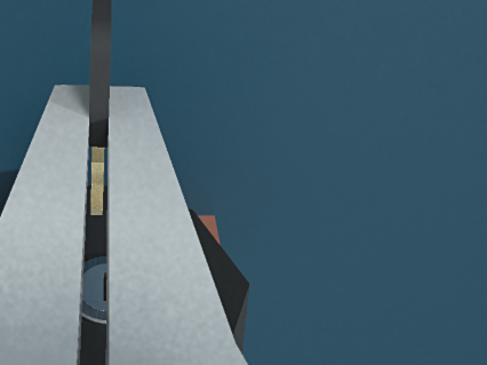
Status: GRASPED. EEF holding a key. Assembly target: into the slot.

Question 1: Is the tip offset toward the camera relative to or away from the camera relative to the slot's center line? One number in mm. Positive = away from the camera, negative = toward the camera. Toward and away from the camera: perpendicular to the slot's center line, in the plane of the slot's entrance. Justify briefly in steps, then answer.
Tip at [96, 211], slot at [110, 286]
Gap along the axis ≈ 24.2 mm
Pushed straight in, it lands at [96, 305]
Its miss has a component of 19.1 px toward the camera
Scale that way ≈ 3.71 px/mm
Offset = 19.1 / 3.71 = 5.1 mm
Answer: -5.1
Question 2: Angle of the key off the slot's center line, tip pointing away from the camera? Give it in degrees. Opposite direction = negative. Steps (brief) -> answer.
If it were straight, the key would be seen about 50° from end-on
It's seen about 51° from end-on
Its back end leans 51 - 50 = 1° away from the camera, so its tip points toward the camera
Answer: -1
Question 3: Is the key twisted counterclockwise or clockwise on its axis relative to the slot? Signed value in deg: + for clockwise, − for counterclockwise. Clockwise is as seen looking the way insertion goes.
0
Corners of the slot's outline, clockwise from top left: [103, 272], [116, 272], [116, 301], [103, 301]
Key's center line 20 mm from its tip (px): [98, 121]
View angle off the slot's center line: 45°
